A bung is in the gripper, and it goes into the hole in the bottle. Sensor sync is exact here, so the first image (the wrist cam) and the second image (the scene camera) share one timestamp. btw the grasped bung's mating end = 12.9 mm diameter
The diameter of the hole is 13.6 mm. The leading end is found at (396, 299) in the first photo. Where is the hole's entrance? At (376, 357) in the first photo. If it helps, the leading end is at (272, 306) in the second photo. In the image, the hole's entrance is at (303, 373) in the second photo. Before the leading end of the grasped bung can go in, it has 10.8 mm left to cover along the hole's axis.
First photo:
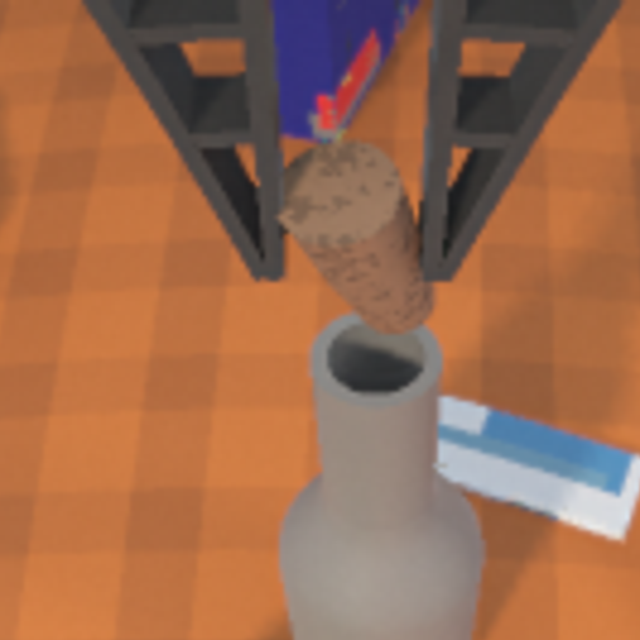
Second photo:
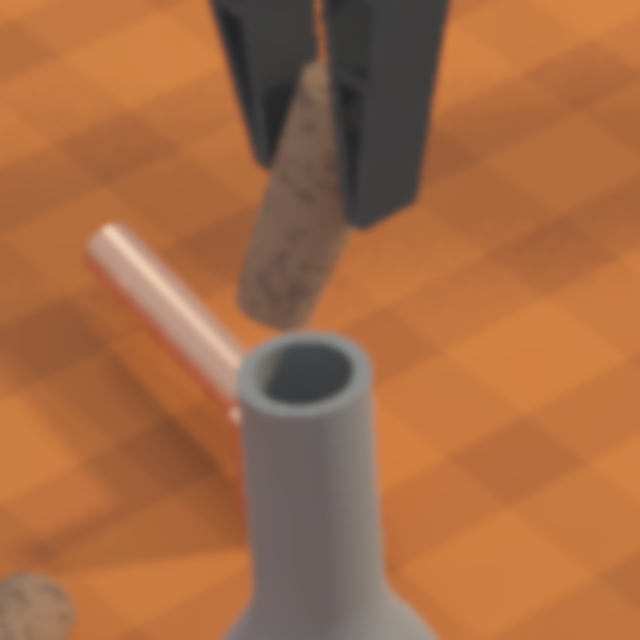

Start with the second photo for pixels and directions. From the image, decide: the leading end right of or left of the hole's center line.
Left

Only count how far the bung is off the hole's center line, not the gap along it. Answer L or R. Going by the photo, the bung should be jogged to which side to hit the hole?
R

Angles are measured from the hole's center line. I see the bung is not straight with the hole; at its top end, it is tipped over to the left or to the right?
It is tipped to the right.
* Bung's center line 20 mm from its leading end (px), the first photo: (366, 243)
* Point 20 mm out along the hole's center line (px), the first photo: (373, 268)
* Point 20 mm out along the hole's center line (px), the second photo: (295, 253)
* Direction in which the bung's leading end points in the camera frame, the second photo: [-0.35, 0.85, 0.40]
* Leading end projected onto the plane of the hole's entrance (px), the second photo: (277, 370)
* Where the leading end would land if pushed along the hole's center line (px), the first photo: (396, 345)

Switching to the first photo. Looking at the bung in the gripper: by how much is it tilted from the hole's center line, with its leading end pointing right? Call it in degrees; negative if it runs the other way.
10
